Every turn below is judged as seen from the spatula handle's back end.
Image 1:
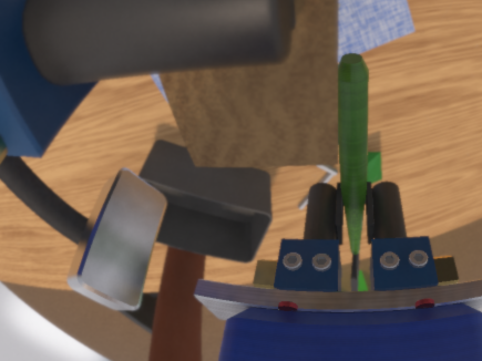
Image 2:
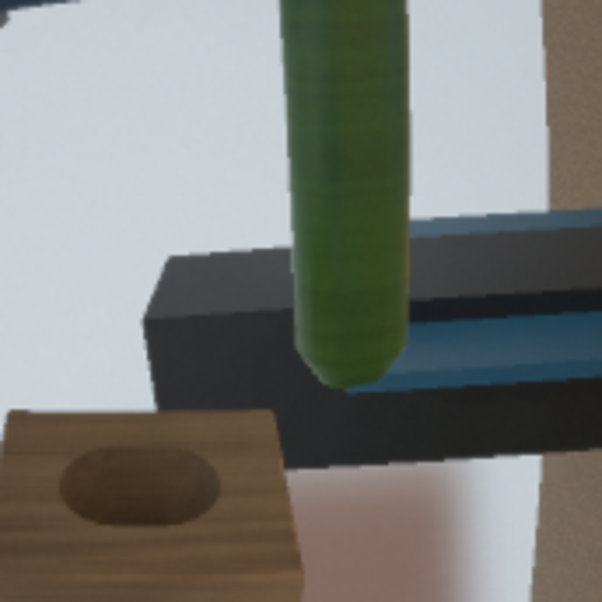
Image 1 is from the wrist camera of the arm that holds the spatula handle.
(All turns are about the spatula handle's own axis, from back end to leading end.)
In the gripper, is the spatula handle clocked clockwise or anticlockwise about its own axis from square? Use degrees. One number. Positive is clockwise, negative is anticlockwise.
-4
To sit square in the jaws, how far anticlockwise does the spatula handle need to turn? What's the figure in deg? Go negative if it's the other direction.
-4
